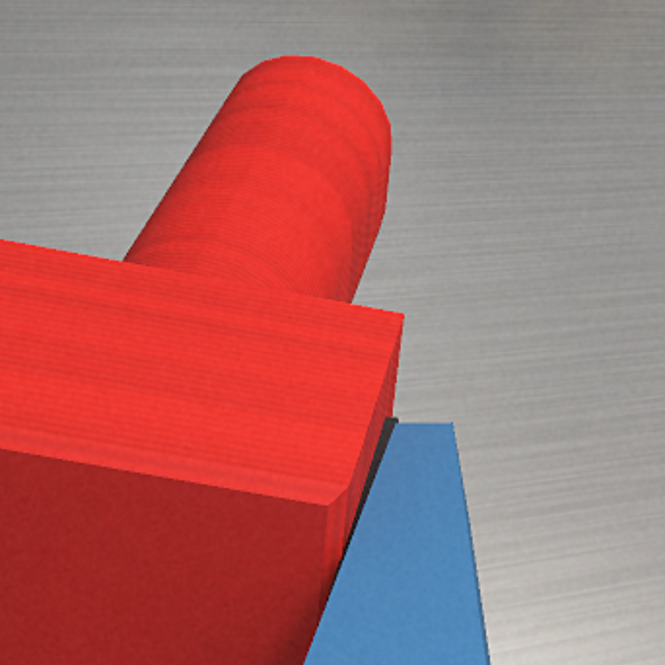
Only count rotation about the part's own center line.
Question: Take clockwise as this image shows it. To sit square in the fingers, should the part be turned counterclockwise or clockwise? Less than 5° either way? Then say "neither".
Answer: counterclockwise
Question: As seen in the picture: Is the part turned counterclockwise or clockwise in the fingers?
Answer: clockwise
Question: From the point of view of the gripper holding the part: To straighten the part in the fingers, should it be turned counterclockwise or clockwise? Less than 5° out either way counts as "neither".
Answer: counterclockwise
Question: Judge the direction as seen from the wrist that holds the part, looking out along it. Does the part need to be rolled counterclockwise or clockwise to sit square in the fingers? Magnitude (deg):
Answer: 14.4° counterclockwise
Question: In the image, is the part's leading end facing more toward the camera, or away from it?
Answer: away
